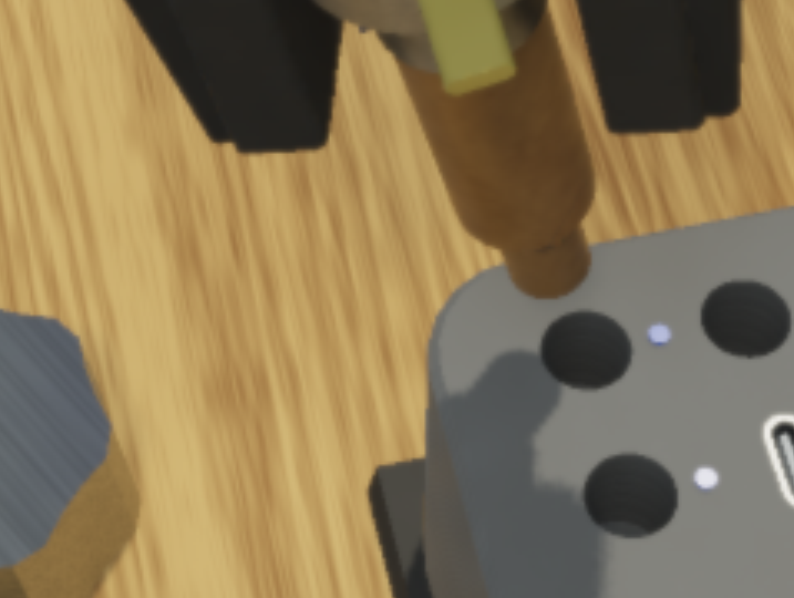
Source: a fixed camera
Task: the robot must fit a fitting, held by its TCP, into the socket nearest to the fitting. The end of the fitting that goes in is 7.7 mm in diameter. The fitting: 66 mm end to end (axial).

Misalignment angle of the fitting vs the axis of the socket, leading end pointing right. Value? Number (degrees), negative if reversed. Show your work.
Leading end at (550, 264)
30 mm back along its center line: (490, 88)
If it were straight, that would be at (569, 65)
The difference has a component of 75.7 px left
At about 12.35 px/mm, that's 75.7 / 12.35 = 6.1 mm
Its back end leans asin(6.1 / 30) = 12° that way, so its leading end points right
Answer: 12
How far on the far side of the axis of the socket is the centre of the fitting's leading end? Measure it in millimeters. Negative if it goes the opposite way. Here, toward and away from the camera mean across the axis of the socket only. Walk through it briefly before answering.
Leading end at (550, 264), socket at (586, 350)
Gap along the axis ≈ 12.0 mm
Pushed straight in, it lands at (543, 331)
Its miss has a component of 13.6 px away from the camera
Scale that way ≈ 9.03 px/mm
Offset = 13.6 / 9.03 = 1.5 mm
Answer: 1.5
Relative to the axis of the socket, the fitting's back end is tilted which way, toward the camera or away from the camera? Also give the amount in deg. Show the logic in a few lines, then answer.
Leading end at (550, 264)
30 mm back along its center line: (490, 88)
If it were straight, that would be at (569, 65)
The difference has a component of 25.8 px toward the camera
At about 9.96 px/mm, that's 25.8 / 9.96 = 2.6 mm
Its back end leans asin(2.6 / 30) = 5° that way, so its leading end points away from the camera
Answer: 5 deg toward
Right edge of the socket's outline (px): (632, 355)
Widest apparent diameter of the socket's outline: 92 px
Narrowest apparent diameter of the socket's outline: 79 px
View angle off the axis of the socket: 31 deg
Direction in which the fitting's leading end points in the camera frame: [0.18, 0.45, 0.88]
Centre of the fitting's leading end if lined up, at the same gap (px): (594, 283)
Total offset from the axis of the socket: 4.5 mm
